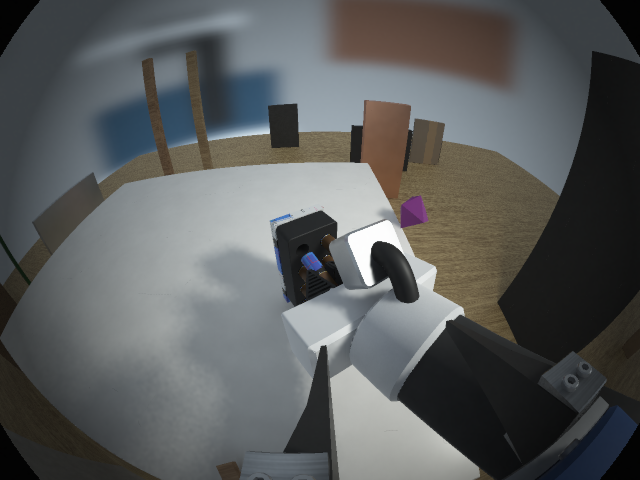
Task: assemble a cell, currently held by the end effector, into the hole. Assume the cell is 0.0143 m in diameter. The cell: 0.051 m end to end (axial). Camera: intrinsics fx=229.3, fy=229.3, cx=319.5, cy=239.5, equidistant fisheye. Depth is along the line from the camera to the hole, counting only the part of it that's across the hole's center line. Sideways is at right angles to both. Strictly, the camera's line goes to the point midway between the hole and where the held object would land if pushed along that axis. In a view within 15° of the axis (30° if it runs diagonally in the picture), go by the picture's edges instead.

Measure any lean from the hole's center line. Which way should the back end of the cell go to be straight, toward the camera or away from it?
Toward the camera, by 16°.
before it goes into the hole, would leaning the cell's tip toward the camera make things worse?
yes
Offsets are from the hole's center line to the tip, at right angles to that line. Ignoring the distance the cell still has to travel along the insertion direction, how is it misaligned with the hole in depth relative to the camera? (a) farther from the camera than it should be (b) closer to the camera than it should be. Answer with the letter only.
a
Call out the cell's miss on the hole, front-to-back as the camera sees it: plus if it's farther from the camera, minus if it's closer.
+3.7 mm
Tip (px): (306, 256)
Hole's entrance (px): (302, 250)
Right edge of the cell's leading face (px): (312, 252)
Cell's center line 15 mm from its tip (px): (315, 268)
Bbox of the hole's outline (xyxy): [295, 243, 309, 256]
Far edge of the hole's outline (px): (305, 254)
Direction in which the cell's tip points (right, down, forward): [-0.57, -0.70, 0.42]
